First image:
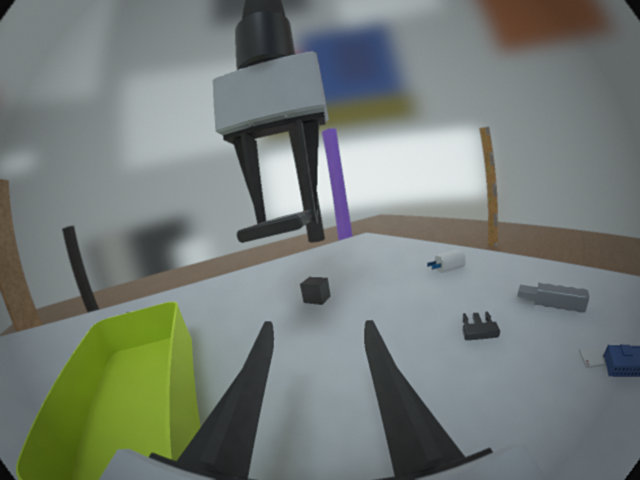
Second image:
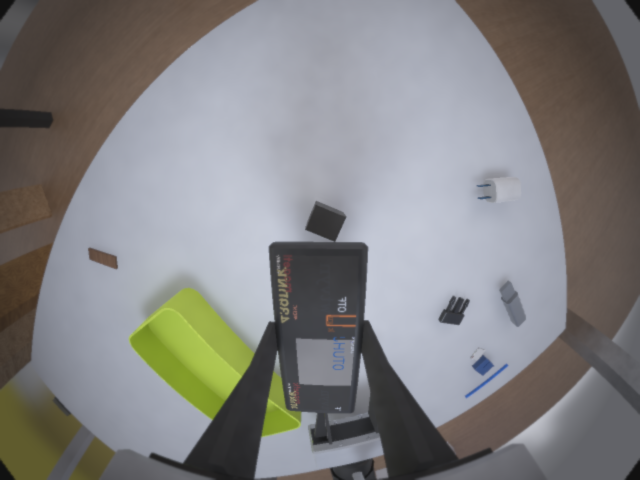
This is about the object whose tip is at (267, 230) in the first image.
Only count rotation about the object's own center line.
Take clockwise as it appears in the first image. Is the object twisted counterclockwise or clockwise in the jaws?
counterclockwise
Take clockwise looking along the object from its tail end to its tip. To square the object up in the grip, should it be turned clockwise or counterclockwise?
counterclockwise
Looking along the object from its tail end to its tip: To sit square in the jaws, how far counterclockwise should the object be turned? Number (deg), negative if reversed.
5
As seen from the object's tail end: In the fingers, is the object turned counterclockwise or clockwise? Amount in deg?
clockwise, 5°
